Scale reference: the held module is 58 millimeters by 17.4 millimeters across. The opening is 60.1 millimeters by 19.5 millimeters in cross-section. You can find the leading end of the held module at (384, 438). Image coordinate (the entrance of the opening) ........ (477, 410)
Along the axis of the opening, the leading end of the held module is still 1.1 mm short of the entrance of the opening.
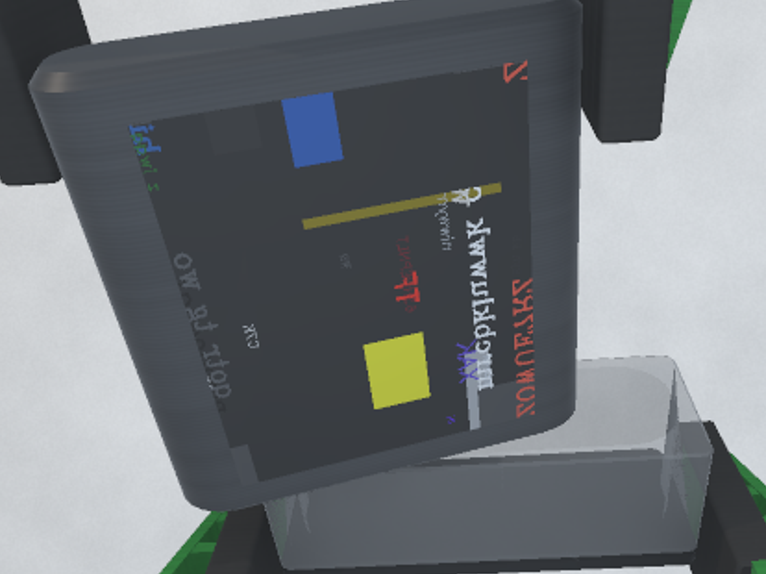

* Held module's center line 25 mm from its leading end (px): (360, 289)
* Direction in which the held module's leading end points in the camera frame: [0.09, 0.82, 0.56]
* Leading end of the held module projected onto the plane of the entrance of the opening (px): (385, 444)
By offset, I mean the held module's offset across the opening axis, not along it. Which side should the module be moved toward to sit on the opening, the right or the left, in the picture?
right
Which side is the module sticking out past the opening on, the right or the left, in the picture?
left
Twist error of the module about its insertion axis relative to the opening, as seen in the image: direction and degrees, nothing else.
counterclockwise 16°
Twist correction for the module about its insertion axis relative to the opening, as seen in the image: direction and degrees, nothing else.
clockwise 16°
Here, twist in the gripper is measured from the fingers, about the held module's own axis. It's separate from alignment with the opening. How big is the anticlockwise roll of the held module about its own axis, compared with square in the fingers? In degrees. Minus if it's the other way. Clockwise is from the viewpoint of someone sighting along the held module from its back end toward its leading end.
16
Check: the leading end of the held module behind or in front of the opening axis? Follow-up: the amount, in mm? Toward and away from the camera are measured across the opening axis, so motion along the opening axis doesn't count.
5.7 mm in front
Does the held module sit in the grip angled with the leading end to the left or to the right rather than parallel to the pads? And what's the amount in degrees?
1 degree right
